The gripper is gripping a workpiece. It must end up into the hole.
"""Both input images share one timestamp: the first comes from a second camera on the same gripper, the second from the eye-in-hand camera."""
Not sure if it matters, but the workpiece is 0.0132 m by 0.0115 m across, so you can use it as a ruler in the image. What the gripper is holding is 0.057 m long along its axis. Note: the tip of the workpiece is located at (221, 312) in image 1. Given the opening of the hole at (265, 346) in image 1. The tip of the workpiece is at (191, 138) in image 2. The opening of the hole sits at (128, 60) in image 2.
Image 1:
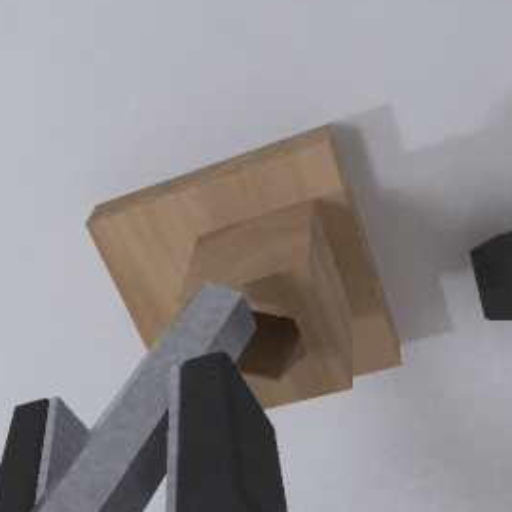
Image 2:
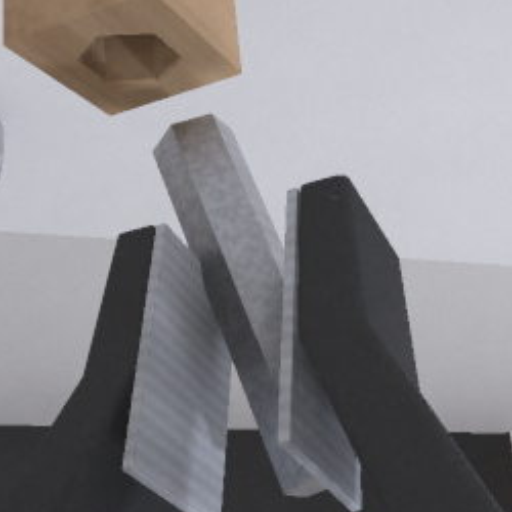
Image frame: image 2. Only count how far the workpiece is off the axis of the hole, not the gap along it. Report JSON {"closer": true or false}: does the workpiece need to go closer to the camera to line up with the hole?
{"closer": true}
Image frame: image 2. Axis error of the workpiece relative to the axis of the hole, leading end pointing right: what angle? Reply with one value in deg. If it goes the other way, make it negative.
-15
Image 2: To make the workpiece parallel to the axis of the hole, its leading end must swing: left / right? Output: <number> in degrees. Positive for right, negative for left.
15
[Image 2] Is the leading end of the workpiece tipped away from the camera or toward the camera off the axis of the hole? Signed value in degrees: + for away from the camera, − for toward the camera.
9
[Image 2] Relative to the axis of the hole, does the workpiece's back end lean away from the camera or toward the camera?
toward
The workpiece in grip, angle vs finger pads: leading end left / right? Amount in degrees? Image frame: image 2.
left, 17°
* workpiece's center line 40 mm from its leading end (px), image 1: (111, 475)
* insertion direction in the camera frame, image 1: [0.16, -0.58, 0.80]
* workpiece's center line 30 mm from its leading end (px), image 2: (258, 301)
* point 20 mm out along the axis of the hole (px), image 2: (135, 182)
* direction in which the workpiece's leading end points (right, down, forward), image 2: [-0.37, -0.82, 0.44]
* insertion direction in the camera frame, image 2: [-0.11, -0.93, 0.34]
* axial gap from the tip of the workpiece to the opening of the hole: 8.5 mm
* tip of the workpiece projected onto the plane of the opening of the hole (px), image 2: (187, 91)
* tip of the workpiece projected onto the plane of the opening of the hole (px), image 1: (226, 288)
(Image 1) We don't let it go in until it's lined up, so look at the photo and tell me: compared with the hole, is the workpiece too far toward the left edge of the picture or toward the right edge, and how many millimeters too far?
Toward the left edge, 8.7 mm
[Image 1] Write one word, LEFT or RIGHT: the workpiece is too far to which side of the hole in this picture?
LEFT
